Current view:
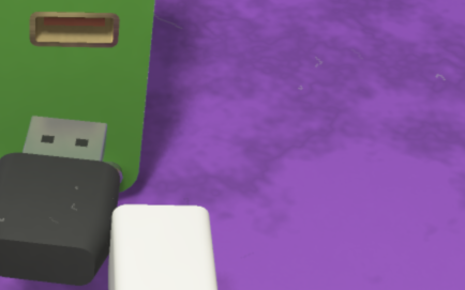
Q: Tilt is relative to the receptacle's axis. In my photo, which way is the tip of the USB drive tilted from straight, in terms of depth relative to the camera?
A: Away from the camera

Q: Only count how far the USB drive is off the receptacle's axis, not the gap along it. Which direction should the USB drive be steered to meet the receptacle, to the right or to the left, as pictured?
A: It should be steered to the right.

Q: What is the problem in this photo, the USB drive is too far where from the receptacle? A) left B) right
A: A

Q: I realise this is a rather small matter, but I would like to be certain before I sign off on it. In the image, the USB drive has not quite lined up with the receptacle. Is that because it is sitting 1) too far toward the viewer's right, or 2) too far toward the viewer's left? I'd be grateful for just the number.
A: 2

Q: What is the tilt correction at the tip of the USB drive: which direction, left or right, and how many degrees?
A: Left, 7°

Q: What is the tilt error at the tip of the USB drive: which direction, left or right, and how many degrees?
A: Right, 7°

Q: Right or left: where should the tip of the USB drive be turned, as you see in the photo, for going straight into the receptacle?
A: left

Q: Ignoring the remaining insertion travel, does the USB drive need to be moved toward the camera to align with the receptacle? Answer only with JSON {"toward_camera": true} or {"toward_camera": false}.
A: {"toward_camera": true}

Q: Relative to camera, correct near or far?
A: Near

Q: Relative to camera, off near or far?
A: Far
